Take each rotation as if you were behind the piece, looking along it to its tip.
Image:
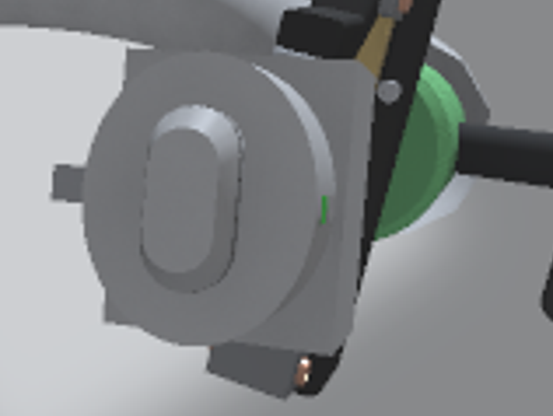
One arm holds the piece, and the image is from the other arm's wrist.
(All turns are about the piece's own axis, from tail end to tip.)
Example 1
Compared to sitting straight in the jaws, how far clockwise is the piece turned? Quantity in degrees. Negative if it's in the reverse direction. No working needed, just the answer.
11
